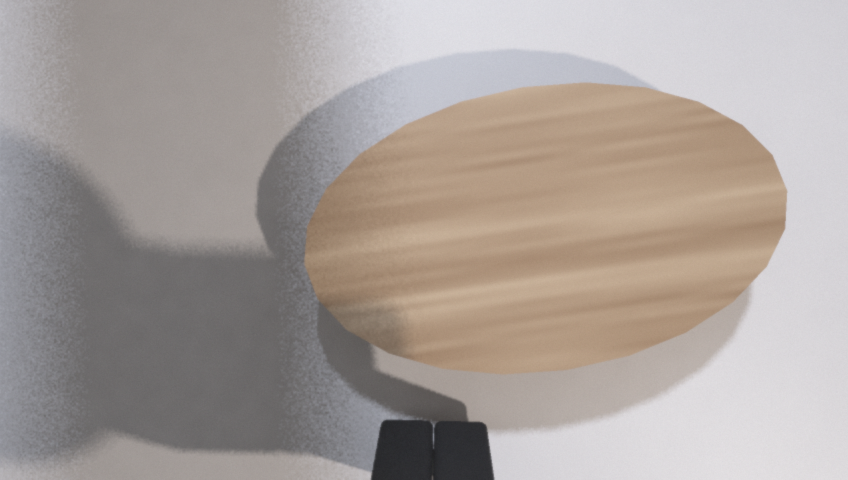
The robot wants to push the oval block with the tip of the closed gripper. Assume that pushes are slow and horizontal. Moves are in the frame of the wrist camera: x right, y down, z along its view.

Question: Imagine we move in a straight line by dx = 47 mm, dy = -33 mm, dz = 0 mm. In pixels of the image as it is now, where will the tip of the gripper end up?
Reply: (622, 319)

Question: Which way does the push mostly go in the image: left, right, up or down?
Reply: right

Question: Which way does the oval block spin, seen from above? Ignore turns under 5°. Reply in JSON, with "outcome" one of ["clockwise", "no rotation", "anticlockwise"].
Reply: {"outcome": "anticlockwise"}

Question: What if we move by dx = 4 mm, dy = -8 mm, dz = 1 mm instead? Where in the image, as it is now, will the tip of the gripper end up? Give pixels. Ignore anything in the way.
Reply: (448, 417)

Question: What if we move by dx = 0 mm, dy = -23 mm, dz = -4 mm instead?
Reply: (433, 362)

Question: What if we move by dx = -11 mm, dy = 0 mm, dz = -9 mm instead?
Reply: (386, 463)

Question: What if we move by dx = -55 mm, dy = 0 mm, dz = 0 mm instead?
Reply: (213, 451)

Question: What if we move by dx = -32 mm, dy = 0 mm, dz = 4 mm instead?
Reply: (307, 446)

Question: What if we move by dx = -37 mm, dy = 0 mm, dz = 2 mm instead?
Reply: (285, 449)
